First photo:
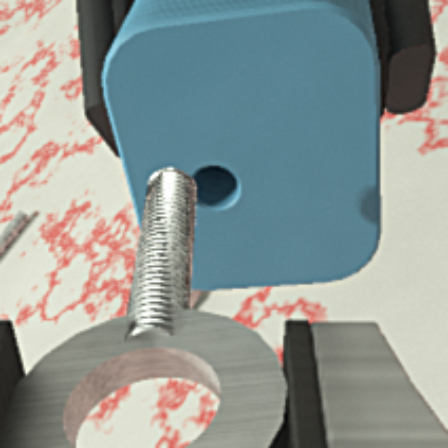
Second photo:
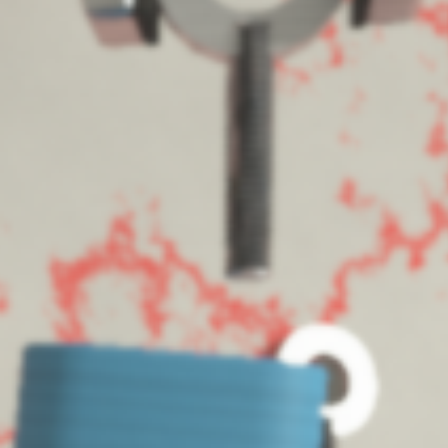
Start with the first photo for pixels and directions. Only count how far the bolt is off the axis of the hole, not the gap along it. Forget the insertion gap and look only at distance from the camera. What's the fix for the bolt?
Move it away from the camera.
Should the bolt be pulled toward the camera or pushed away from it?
pushed
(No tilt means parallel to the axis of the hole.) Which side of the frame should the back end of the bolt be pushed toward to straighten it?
Left
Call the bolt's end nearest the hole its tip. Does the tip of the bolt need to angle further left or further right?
Further right
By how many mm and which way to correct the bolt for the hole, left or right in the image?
5.2 mm right
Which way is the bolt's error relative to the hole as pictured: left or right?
Left
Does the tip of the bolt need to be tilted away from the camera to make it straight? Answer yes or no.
no
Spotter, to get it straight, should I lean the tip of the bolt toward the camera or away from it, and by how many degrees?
Toward the camera, 2°
